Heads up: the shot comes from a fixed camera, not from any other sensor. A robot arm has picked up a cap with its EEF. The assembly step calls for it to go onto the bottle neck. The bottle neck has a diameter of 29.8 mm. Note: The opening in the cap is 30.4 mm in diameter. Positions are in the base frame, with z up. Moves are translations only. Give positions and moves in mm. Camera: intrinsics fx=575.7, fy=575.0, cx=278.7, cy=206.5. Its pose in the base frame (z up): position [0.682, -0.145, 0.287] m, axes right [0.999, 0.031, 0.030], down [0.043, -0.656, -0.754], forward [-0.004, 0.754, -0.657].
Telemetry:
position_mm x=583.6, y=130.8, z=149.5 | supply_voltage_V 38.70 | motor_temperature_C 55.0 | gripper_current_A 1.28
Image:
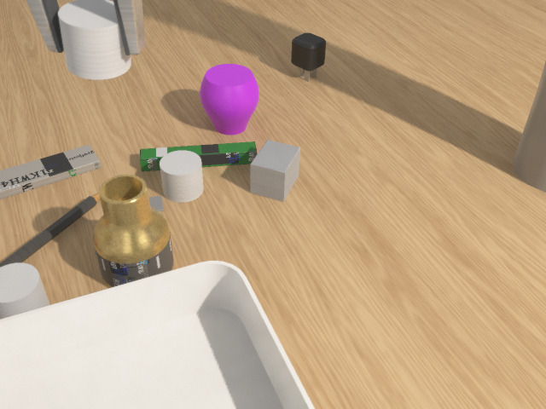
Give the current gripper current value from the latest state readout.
1.28 A

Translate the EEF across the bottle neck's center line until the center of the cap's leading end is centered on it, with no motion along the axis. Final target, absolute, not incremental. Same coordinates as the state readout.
x=583.6, y=130.8, z=149.5

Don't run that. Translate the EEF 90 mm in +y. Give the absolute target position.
x=583.6, y=220.8, z=149.5
